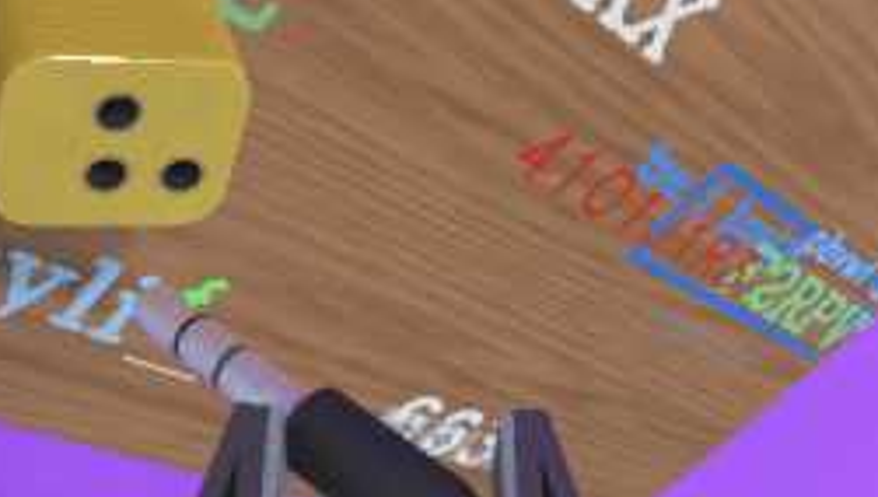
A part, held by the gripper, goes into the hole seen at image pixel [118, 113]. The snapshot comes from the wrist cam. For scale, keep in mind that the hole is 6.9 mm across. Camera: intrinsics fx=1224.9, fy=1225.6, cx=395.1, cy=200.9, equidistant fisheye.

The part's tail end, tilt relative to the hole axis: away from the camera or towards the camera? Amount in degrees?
Towards, 2 degrees
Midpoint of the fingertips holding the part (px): (390, 436)
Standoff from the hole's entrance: 45 mm
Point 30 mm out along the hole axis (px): (151, 245)
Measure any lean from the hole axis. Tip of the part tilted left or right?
Left
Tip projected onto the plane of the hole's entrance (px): (97, 90)
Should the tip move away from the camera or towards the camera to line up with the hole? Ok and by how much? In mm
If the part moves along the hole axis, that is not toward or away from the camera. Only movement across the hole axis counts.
Away, 5 mm
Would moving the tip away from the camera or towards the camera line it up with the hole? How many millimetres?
Away, 5 mm
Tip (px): (147, 300)
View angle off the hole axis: 40 degrees
